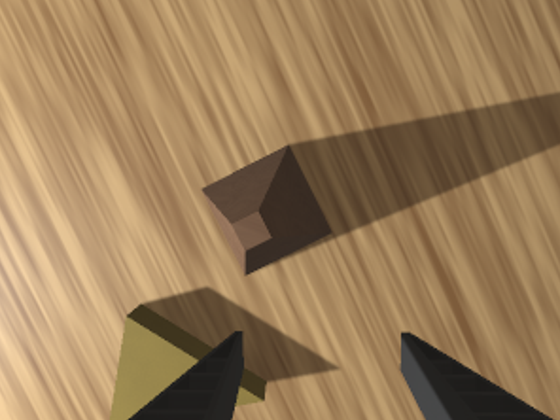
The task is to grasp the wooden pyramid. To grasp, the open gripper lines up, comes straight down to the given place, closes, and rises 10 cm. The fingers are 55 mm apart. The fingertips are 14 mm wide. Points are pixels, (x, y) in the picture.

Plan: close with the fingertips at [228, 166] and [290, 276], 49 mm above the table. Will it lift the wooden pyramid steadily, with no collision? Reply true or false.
true
